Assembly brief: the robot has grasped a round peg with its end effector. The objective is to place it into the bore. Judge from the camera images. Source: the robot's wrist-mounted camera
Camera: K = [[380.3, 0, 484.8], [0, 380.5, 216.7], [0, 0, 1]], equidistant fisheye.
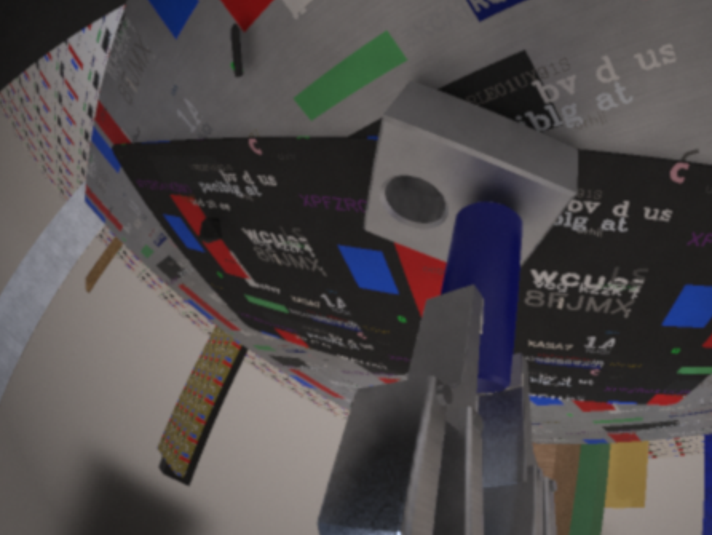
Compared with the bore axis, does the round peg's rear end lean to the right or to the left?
Right

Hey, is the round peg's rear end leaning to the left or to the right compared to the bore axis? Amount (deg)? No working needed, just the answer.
Right, 6°

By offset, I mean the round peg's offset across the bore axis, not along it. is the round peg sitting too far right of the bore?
yes

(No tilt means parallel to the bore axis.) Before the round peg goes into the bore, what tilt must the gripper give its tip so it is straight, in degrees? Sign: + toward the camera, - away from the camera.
-5°

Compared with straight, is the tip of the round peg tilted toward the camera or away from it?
The tip is tilted 5° toward the camera.

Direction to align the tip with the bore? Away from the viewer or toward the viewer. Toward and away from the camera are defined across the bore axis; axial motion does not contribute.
Away

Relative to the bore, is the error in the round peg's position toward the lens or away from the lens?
Toward the lens

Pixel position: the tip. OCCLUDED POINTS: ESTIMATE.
(489, 221)

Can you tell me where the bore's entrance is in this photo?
(413, 203)

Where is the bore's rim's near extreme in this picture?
(418, 181)

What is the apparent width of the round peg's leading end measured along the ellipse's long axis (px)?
60 px

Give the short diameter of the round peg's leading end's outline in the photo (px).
36 px

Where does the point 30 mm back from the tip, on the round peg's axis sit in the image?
(481, 281)

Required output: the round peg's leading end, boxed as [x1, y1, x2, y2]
[459, 201, 519, 238]

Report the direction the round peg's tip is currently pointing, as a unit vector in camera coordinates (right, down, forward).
[0.11, -0.79, 0.60]

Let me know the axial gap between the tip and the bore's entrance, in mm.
4.9 mm

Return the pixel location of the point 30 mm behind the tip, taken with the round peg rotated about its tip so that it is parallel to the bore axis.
(475, 275)

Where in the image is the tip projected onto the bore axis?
(409, 210)

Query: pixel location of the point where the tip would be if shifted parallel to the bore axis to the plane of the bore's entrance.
(491, 213)
